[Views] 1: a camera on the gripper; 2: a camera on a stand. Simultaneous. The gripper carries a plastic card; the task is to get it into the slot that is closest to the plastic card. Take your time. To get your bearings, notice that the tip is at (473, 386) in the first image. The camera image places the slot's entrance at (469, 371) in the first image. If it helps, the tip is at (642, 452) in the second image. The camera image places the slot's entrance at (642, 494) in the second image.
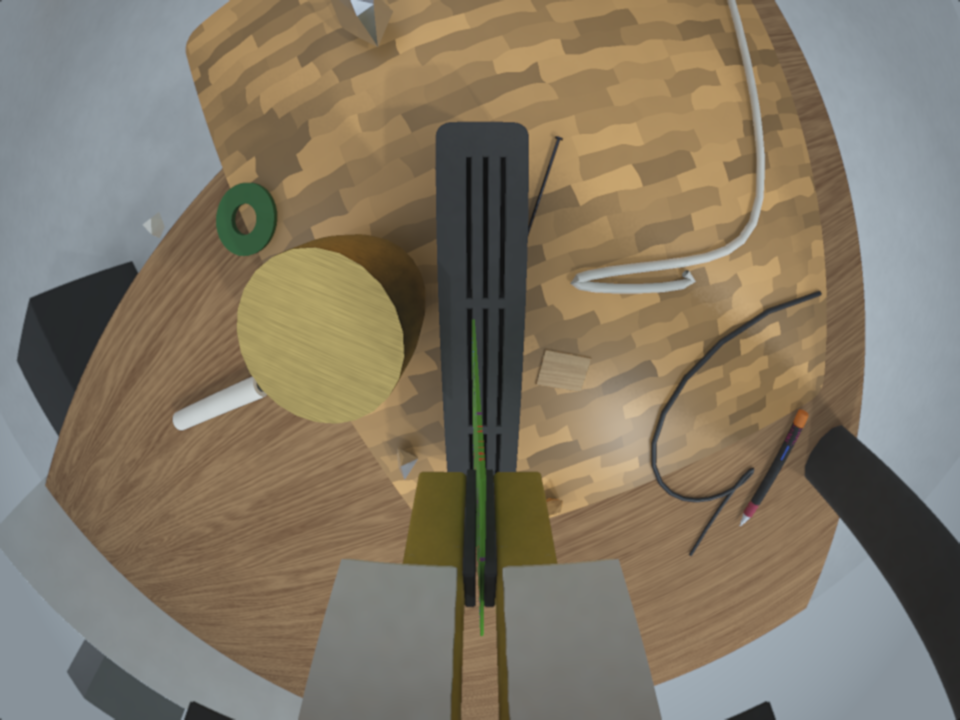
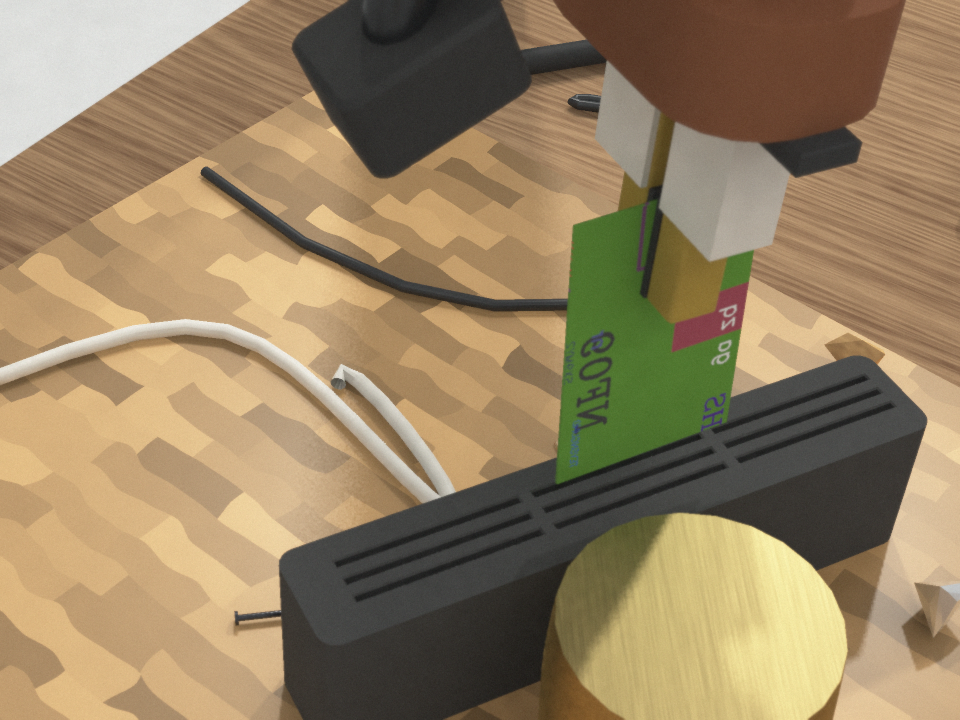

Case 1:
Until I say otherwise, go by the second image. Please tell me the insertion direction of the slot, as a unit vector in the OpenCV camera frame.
[-0.05, 0.73, 0.68]
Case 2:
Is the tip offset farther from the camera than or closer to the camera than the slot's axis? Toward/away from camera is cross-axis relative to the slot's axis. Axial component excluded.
farther
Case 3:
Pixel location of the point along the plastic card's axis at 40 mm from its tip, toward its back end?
(655, 341)
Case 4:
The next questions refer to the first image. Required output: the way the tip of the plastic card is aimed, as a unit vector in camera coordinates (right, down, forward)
[-0.03, -0.38, 0.93]
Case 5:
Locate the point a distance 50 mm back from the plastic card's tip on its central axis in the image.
(477, 469)
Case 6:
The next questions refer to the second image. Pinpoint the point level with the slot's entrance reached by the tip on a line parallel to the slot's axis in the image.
(636, 490)
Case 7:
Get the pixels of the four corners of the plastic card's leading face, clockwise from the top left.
(559, 480), (720, 422), (722, 424), (561, 483)
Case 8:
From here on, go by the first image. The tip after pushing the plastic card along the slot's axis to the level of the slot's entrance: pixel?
(474, 370)
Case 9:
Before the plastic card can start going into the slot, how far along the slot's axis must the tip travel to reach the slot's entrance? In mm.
15.5 mm
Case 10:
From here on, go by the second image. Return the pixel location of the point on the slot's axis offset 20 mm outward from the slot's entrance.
(650, 444)
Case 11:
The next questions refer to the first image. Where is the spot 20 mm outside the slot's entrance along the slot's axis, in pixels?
(468, 394)
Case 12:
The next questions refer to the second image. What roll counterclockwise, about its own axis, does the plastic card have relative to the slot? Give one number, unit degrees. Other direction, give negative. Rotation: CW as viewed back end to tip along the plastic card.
0.0
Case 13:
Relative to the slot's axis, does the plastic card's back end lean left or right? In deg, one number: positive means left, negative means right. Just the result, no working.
2.0
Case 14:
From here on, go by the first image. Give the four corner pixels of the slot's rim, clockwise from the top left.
(466, 309), (471, 309), (472, 425), (468, 425)
